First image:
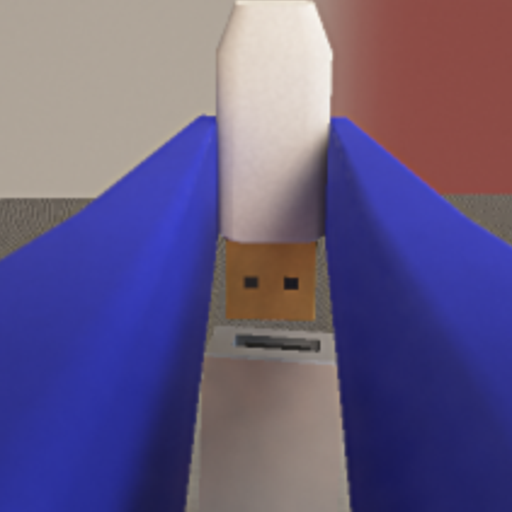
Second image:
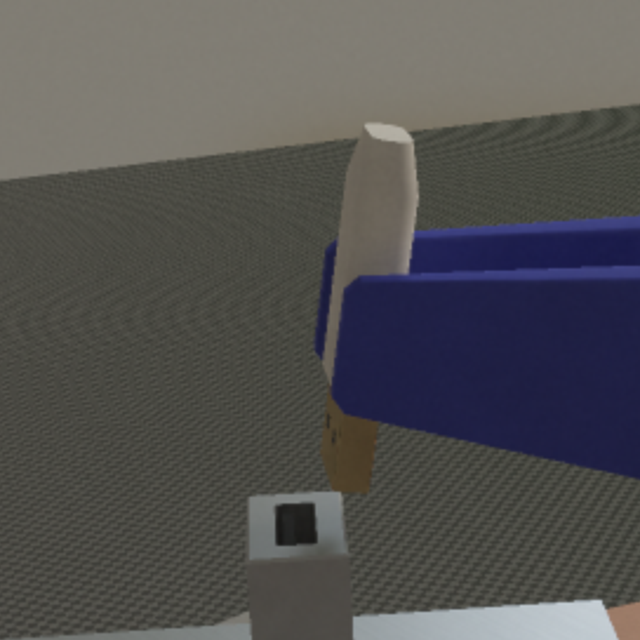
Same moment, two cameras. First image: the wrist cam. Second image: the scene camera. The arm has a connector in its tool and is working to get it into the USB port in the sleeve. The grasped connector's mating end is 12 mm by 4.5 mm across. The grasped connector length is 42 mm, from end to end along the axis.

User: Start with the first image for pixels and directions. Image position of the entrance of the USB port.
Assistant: (277, 342)
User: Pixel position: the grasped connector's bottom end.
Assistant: (270, 313)
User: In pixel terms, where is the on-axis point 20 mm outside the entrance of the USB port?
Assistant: (282, 208)
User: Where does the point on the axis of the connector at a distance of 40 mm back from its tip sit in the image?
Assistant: (274, 21)
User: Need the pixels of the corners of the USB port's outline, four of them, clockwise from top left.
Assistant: (235, 333), (321, 339), (320, 352), (231, 346)
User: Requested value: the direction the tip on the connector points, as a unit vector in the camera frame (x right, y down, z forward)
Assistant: [0.00, 0.94, 0.34]
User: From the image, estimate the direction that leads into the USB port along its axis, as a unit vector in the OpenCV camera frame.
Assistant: [-0.03, 0.98, 0.18]
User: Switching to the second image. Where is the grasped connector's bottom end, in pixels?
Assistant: (343, 473)
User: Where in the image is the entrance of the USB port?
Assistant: (295, 523)
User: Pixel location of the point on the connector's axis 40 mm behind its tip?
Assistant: (385, 152)
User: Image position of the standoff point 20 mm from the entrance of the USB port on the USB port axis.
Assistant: (286, 370)
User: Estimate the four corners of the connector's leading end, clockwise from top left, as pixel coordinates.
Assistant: (319, 453), (354, 455), (369, 494), (332, 492)
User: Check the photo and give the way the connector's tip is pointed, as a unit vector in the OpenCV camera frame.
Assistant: [-0.12, 0.94, 0.32]
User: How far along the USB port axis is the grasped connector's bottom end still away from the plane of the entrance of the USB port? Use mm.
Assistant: 6.5 mm
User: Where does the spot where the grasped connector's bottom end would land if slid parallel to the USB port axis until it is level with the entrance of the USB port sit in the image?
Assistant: (346, 522)
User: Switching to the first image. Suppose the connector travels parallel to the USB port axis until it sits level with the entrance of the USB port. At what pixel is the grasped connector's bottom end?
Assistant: (268, 358)
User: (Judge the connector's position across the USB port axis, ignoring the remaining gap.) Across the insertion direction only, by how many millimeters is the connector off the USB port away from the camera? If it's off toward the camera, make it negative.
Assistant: -6.2 mm
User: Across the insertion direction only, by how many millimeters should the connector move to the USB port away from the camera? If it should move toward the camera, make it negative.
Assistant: +6.2 mm
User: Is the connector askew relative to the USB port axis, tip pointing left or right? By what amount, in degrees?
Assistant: right, 1.2°
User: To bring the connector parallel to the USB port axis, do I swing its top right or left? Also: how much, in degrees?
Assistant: right, 1.2°
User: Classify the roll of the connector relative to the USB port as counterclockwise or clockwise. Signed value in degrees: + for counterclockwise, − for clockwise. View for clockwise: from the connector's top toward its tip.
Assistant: 5.0
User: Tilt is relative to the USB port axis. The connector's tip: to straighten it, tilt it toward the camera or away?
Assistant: Toward, by 9.4°.
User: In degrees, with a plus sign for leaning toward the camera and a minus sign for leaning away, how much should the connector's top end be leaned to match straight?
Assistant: -9.4°
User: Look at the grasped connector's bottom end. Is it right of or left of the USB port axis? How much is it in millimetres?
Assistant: left, 1.1 mm
